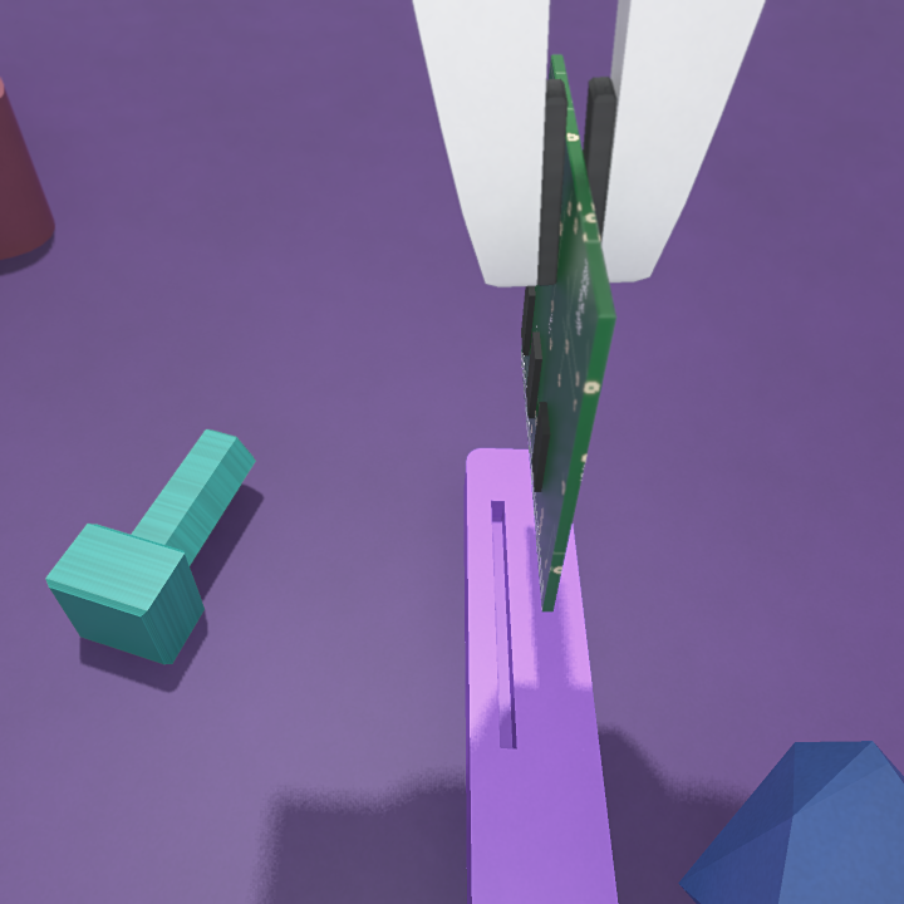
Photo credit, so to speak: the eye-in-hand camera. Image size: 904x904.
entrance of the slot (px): (502, 610)
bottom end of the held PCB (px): (534, 467)
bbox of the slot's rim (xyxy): [490, 500, 517, 748]
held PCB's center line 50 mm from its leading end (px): (573, 186)
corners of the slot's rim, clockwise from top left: (490, 500), (504, 501), (517, 748), (500, 748)
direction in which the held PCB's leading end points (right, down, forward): [-0.01, 0.65, 0.76]
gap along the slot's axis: 38.8 mm
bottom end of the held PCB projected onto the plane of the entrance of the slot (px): (509, 593)
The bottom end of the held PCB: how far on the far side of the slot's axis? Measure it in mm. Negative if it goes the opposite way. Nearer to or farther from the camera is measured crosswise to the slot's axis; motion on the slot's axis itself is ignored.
4.2
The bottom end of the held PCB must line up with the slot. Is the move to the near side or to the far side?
near side
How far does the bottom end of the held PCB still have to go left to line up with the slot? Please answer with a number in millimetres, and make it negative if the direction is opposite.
0.7
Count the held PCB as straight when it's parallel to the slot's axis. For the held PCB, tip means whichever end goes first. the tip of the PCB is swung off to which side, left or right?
right
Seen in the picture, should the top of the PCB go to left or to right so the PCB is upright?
right
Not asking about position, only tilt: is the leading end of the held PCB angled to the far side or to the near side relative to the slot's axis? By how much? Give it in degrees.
far side, 1°
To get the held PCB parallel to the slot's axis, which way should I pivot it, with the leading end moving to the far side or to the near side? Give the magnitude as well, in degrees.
near side, 1°
